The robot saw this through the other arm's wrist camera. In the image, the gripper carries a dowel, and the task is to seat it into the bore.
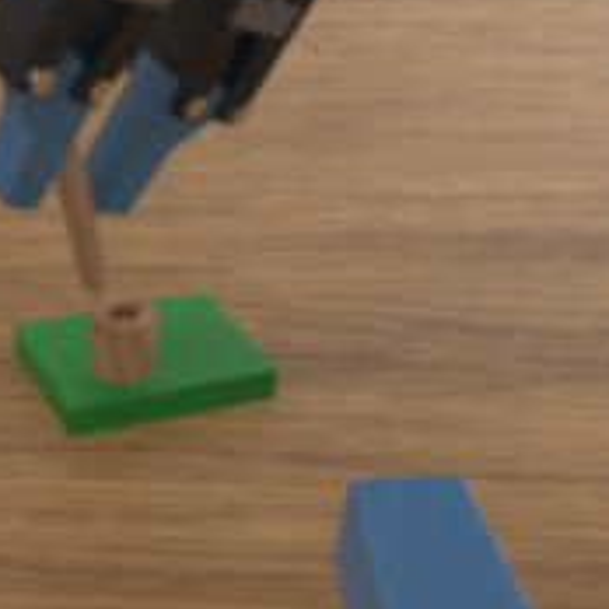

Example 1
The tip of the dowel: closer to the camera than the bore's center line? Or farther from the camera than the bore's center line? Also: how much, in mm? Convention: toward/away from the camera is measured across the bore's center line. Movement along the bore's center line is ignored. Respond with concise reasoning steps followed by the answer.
Leading end at (98, 290), bore at (123, 311)
Gap along the axis ≈ 2.3 mm
Pushed straight in, it lands at (97, 300)
Its miss has a component of 10.1 px farther from the camera
Scale that way ≈ 2.26 px/mm
Offset = 10.1 / 2.26 = 4.5 mm
Answer: 4.5 mm farther

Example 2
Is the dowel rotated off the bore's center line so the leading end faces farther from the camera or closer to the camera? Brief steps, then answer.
If it were straight, the dowel would be seen about 63° from end-on
It's seen about 44° from end-on
Its upper end leans 63 - 44 = 19° closer to the camera, so its leading end points farther from the camera
Answer: farther

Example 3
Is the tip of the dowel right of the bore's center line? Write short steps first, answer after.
Leading end at (98, 290), bore at (123, 311)
Gap along the axis ≈ 2.3 mm
Pushed straight in, it lands at (97, 300)
Its miss has a component of 26.3 px left
Scale that way ≈ 4.7 px/mm
Offset = 26.3 / 4.7 = 5.6 mm
Answer: no

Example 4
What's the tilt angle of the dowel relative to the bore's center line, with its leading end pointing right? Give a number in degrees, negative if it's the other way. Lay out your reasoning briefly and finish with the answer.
Leading end at (98, 290)
30 mm back along its center line: (72, 184)
If it were straight, that would be at (102, 153)
The difference has a component of 28.9 px left
At about 5.08 px/mm, that's 28.9 / 5.08 = 5.7 mm
Its upper end leans asin(5.7 / 30) = 11° that way, so its leading end points right
Answer: 11
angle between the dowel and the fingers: 44 degrees
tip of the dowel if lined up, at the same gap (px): (124, 301)
